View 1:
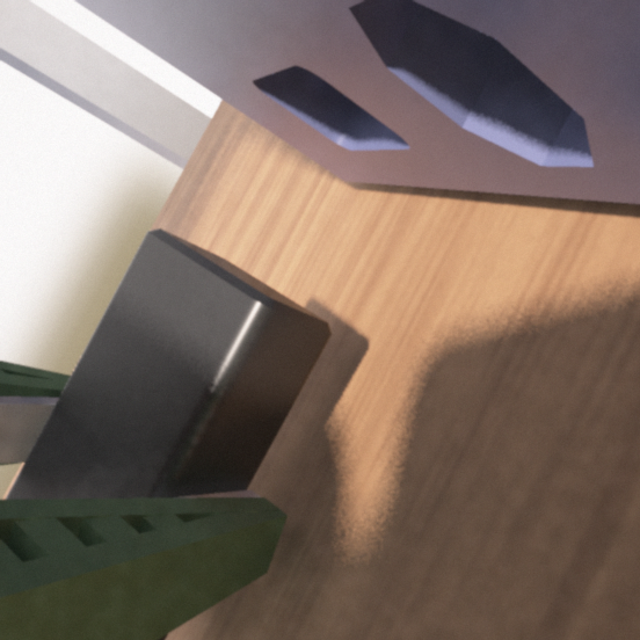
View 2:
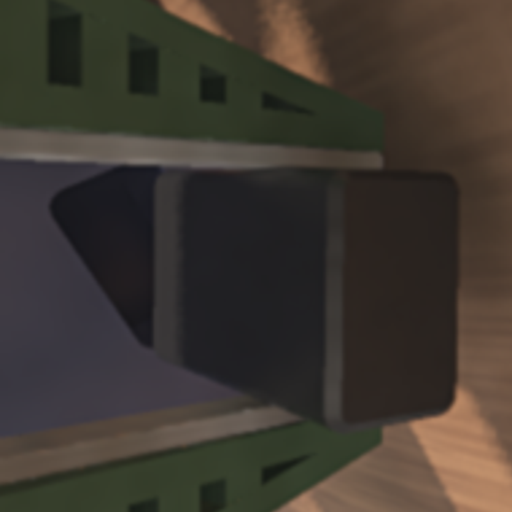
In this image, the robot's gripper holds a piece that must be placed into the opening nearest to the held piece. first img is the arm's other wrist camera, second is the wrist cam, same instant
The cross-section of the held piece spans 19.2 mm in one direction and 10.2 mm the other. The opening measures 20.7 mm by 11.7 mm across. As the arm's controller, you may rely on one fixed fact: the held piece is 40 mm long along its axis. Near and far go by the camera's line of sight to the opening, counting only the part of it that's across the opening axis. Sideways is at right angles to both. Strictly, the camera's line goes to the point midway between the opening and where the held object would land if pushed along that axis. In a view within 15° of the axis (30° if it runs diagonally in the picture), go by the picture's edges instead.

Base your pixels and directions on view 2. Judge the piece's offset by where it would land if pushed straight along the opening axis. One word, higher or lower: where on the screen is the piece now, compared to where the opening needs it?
lower

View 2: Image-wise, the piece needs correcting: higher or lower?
Higher

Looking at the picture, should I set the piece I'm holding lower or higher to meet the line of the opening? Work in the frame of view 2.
higher

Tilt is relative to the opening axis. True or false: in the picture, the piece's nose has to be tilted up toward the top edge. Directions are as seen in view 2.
False

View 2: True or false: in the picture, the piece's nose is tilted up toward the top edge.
True

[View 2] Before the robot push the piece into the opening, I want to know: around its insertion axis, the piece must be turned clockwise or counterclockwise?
Counterclockwise

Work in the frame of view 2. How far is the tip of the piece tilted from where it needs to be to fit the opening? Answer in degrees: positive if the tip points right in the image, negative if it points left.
-3°

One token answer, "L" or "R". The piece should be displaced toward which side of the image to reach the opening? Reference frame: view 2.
L

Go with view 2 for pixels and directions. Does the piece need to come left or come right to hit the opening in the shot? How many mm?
Left, 1.4 mm

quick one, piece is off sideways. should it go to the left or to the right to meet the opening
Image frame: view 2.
to the left
